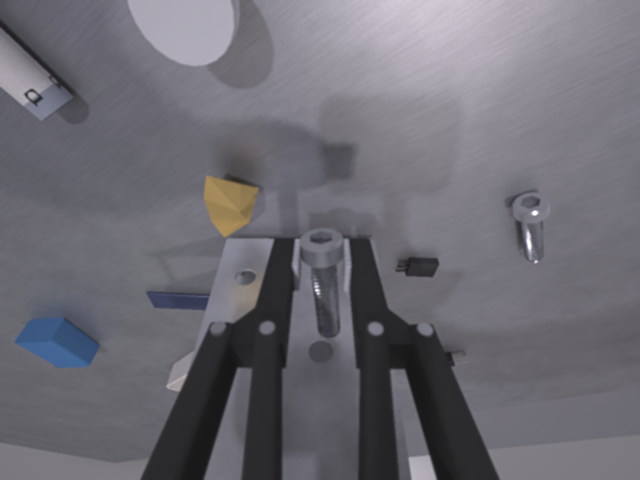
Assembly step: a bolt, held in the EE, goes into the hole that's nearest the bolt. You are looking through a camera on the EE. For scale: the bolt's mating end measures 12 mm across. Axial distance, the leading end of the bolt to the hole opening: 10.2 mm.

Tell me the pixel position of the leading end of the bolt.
x=329, y=330
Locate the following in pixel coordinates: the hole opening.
x=320, y=350
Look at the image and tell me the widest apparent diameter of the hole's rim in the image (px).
25 px
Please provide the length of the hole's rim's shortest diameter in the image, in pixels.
24 px
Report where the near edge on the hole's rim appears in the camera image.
x=320, y=363
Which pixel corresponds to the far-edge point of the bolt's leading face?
x=329, y=322
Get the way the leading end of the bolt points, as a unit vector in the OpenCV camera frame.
[0.08, 0.85, 0.52]
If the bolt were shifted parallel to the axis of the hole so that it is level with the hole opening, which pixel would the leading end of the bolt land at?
x=328, y=339
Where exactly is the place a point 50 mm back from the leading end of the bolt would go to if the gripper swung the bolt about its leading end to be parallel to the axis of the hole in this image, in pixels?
x=331, y=269
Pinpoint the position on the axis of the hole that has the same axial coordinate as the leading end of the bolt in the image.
x=320, y=341
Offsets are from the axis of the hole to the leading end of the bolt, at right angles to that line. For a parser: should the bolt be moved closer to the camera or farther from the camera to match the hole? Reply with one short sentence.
It should be moved closer to the camera.
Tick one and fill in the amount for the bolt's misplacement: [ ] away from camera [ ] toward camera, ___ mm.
Away from camera, 6.3 mm
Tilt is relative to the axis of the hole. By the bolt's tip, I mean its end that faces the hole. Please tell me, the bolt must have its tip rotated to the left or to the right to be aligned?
To the left.
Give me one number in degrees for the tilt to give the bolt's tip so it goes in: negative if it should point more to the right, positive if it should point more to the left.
+5°
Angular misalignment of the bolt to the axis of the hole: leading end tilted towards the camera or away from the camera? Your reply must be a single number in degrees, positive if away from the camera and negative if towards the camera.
-14
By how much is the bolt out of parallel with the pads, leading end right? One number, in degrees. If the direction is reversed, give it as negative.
+5
